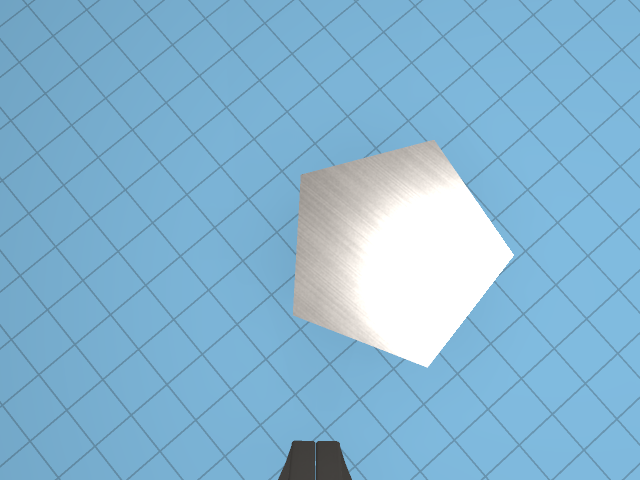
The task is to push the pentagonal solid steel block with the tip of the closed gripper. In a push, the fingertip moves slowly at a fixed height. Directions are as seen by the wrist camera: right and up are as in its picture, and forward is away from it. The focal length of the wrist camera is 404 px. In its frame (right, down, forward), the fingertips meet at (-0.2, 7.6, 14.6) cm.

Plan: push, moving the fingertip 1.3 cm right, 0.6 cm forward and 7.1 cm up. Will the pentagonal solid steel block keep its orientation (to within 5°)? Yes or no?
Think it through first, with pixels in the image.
The push goes from (315, 449) to (351, 251).
In the image, it goes mostly up.
The center of mass is at (386, 251).
The push's line passes left of the center of mass.
Pushing up, left of the center of mass, turns it clockwise.
Answer: No
